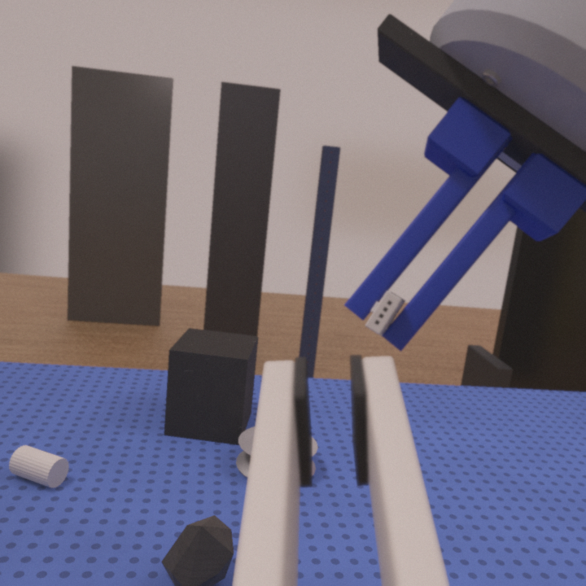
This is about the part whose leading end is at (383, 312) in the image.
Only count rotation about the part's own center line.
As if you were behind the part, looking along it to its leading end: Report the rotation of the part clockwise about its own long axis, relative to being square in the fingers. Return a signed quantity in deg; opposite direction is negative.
7
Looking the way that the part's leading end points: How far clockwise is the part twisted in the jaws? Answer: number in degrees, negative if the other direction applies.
7
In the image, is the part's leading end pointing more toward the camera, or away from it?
toward
